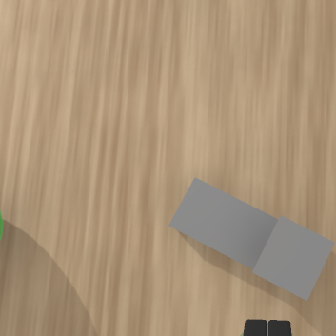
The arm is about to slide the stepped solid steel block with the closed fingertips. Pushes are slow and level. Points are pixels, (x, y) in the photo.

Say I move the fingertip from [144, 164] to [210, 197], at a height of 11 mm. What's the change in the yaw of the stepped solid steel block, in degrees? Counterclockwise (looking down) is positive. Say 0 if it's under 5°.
0
